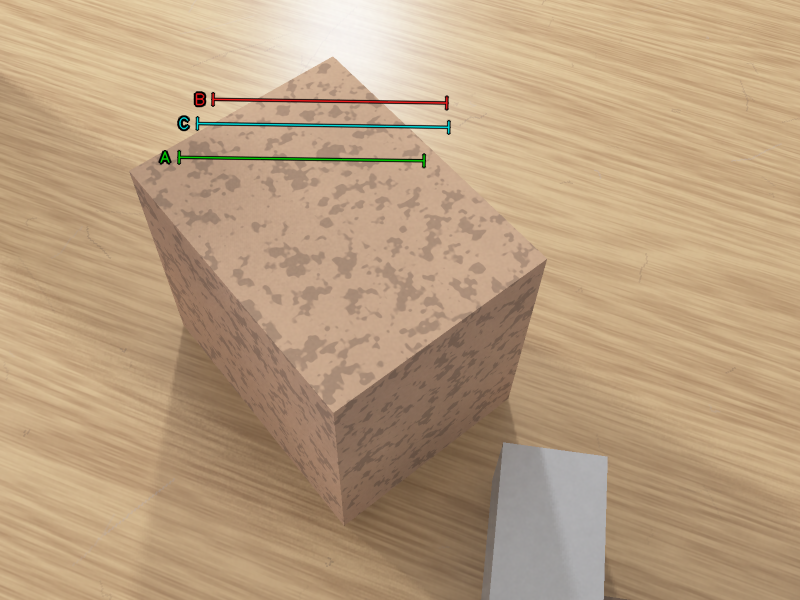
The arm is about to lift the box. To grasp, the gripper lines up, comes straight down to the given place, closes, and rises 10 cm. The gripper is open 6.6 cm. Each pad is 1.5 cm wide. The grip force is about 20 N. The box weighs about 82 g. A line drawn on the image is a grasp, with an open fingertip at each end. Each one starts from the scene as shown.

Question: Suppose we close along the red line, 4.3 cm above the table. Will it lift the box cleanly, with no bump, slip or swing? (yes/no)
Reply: no

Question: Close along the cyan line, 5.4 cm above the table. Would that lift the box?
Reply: No.
